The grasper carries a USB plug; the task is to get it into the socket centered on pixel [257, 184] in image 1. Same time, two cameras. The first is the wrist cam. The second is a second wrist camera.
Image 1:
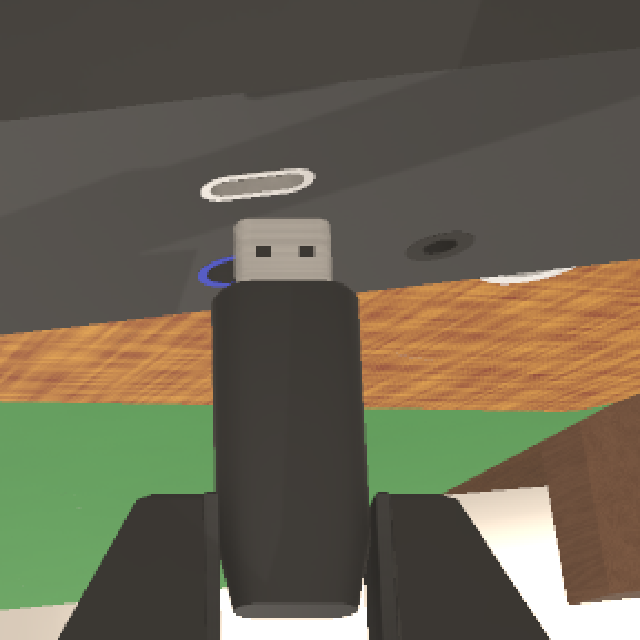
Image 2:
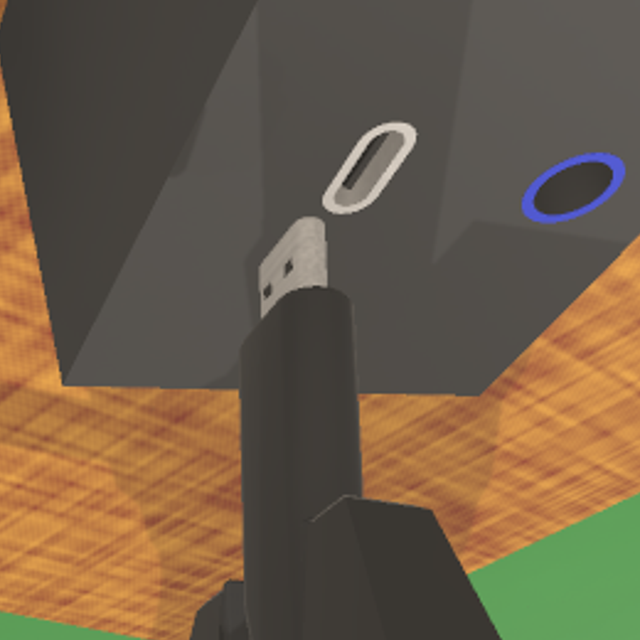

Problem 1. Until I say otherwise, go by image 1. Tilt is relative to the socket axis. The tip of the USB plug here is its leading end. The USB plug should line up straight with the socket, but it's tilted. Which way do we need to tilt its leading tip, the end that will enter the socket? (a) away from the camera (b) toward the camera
b
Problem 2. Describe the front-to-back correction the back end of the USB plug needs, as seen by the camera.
Leaning away from the camera
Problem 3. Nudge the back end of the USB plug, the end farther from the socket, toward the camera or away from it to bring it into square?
Away from it
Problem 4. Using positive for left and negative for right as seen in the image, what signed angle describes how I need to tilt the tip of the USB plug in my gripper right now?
6°
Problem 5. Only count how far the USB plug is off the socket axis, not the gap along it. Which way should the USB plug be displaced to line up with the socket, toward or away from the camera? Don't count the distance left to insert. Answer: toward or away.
away
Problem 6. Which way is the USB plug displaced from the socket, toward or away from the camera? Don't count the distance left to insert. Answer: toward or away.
toward
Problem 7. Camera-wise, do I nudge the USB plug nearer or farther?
farther
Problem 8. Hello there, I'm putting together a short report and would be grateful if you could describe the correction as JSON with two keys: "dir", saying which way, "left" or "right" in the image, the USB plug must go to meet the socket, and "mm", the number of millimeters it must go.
{"dir": "left", "mm": 1.6}
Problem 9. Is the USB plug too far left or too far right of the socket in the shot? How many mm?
Right, 1.6 mm
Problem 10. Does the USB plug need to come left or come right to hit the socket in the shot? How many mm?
Left, 1.6 mm
